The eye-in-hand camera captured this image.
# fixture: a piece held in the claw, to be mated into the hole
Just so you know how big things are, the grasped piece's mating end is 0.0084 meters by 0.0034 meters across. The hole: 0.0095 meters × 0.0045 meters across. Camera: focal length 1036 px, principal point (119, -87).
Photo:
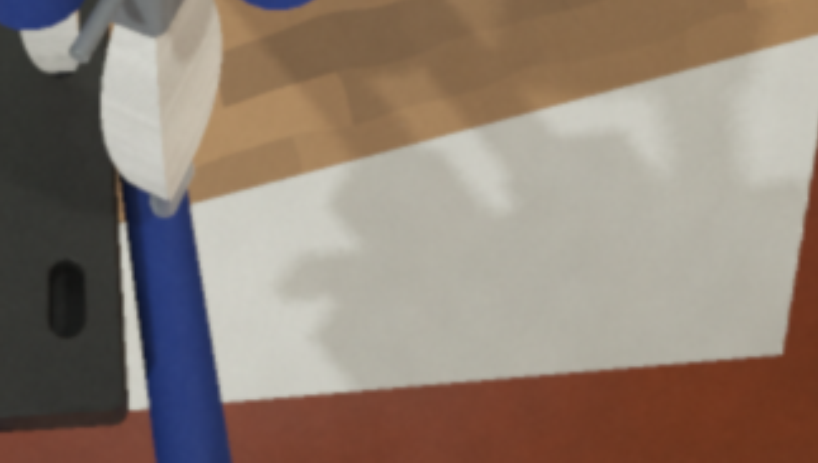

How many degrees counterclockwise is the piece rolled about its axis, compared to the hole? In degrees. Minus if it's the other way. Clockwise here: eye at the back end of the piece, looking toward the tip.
-30

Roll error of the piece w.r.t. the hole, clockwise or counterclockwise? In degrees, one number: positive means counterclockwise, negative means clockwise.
-30

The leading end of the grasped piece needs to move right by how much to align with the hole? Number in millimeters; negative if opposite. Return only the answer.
-13.9

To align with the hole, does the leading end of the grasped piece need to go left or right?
Left
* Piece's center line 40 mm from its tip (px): (159, 31)

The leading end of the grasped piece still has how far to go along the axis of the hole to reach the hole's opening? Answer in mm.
Hard to tell when looking along the axis: probably 0 to 9 mm. A side view would help.

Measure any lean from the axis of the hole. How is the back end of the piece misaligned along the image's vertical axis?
Tilted up

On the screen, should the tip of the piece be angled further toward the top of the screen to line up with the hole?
Yes

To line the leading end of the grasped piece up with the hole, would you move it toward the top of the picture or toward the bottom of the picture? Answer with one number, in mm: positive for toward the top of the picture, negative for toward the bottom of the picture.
-12.8

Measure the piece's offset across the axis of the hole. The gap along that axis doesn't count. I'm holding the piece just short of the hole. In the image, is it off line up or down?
up

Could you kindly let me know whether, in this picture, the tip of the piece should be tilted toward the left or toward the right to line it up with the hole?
The tip should be tilted toward the left.

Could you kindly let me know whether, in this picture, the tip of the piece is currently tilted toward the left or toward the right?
The tip is tilted toward the right.
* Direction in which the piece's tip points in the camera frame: [0.08, 0.61, 0.79]
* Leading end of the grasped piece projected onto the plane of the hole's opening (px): (172, 196)
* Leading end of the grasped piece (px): (172, 189)
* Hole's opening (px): (66, 297)
